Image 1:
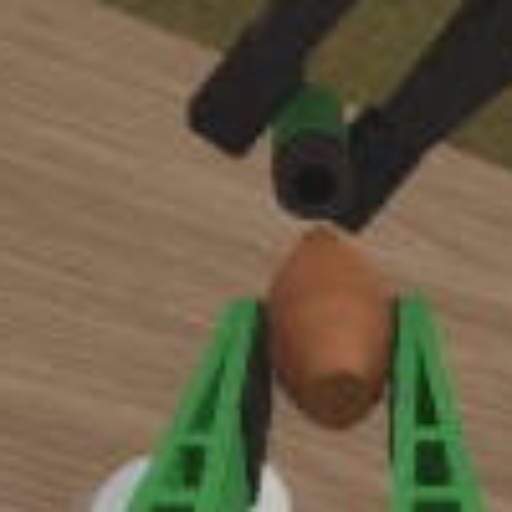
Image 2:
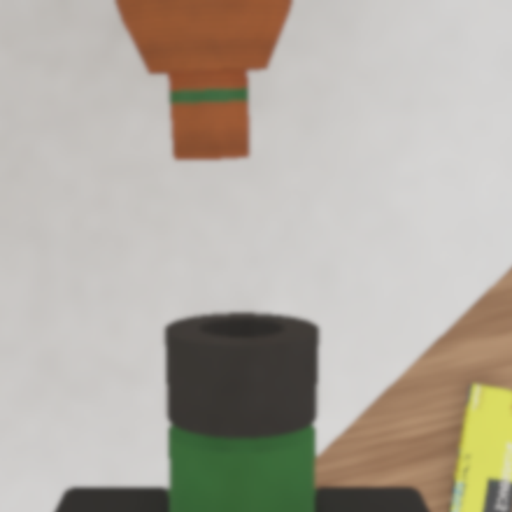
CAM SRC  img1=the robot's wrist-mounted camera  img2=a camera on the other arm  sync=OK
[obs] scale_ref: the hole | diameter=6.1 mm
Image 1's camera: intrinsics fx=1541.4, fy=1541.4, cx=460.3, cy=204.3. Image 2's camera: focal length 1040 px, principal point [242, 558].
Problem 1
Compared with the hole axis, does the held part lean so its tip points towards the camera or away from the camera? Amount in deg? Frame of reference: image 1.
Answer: 2 deg towards

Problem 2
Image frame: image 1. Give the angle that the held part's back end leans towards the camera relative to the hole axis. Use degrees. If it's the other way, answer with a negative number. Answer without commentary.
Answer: -2

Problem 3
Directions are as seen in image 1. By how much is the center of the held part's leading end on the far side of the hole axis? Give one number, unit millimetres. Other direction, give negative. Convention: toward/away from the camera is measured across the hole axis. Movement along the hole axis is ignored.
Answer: 3

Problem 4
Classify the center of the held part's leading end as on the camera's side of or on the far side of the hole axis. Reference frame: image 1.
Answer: Far side
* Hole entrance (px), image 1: [314, 184]
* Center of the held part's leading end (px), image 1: [319, 243]
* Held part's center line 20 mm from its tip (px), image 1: [329, 328]
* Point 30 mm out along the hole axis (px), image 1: [325, 294]
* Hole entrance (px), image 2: [242, 327]
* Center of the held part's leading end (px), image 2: [211, 158]
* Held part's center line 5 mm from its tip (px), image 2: [208, 78]
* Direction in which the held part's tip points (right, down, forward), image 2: [0.04, 0.92, 0.40]
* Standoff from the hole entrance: 11 mm
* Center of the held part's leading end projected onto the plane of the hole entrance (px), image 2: [213, 320]
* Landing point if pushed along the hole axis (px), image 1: [315, 206]

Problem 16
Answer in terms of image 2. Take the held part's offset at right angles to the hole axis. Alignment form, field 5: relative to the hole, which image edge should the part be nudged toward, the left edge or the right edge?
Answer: Right edge

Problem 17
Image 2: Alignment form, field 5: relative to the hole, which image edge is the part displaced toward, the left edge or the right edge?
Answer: Left edge
